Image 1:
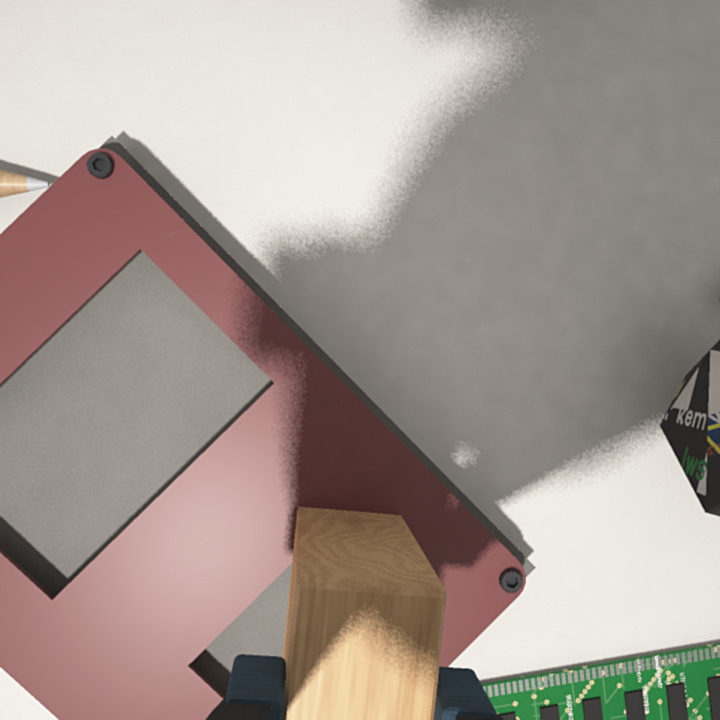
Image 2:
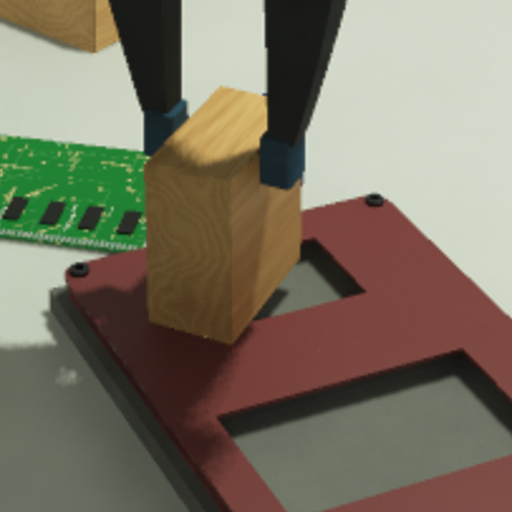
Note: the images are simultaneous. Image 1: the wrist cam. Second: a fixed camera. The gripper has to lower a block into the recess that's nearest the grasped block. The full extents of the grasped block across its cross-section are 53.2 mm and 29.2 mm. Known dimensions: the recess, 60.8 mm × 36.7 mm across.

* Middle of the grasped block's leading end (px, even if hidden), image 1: (339, 603)
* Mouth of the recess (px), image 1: (311, 633)
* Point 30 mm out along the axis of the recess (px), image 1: (311, 692)
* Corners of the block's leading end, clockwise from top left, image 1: (300, 509), (397, 517), (378, 696), (281, 691)
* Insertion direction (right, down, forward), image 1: [-0.08, -0.04, 1.00]
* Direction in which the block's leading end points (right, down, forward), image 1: [-0.09, -0.02, 1.00]
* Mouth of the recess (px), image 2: (258, 284)
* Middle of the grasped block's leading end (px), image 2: (226, 291)
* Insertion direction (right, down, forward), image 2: [-0.01, 0.89, 0.46]
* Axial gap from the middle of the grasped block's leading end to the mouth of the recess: 1.1 mm
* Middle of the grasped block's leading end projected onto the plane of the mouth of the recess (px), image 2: (226, 293)
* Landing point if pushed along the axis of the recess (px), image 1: (339, 602)
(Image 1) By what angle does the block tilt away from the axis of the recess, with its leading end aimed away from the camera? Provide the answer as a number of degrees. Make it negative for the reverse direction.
2
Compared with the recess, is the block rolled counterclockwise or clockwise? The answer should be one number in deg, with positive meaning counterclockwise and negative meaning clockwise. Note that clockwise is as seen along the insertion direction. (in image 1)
40
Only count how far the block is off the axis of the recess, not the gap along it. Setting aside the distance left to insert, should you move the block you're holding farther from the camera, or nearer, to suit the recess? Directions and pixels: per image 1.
Farther
